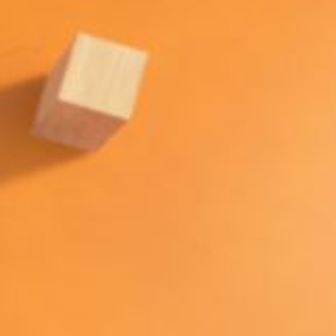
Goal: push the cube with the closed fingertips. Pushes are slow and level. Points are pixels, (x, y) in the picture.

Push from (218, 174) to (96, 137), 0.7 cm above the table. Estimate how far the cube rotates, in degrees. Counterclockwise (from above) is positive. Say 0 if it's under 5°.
-28
